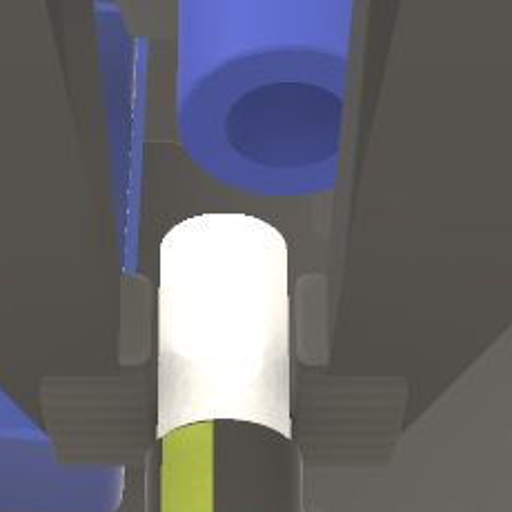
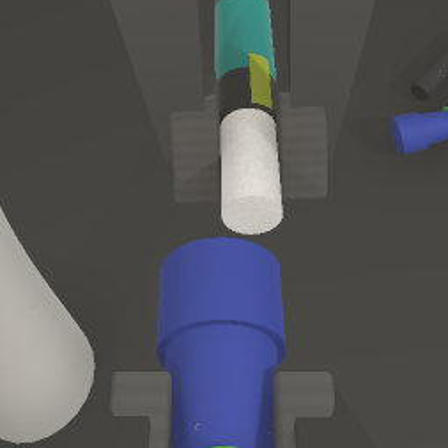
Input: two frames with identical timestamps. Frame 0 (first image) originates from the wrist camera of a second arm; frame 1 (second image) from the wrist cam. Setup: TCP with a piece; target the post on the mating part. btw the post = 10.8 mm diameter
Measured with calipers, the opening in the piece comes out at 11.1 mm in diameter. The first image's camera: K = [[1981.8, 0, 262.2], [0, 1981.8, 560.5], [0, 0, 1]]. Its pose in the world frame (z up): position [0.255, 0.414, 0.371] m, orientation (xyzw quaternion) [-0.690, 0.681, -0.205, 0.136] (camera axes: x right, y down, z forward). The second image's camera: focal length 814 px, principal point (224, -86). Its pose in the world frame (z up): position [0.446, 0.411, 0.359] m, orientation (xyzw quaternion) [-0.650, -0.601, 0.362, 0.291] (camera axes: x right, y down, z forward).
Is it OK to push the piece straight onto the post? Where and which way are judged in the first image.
Not yet. Tilt the piece's back end 2° closer to the camera, pivoting on its leading end. Shift the piece 5.7 mm left and 2.1 mm farther from the camera. Then slide it straight on.
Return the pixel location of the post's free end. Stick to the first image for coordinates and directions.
(223, 251)
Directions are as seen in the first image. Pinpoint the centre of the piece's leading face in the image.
(288, 126)
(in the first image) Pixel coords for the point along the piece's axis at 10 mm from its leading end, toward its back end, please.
(286, 40)
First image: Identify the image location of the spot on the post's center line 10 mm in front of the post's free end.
(223, 158)
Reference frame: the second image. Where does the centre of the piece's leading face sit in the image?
(220, 270)
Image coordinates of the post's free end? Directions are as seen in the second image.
(252, 215)
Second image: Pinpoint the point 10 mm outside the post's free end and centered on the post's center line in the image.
(254, 267)
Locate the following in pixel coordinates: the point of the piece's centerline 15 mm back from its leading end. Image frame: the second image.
(221, 365)
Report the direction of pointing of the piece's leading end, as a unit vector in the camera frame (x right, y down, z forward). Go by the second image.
[-0.02, -0.59, 0.81]
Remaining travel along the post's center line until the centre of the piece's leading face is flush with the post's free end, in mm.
11.8 mm
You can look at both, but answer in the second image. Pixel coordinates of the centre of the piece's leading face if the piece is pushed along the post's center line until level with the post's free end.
(219, 208)
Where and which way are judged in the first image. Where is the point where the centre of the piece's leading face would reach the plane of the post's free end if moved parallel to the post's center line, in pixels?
(290, 236)
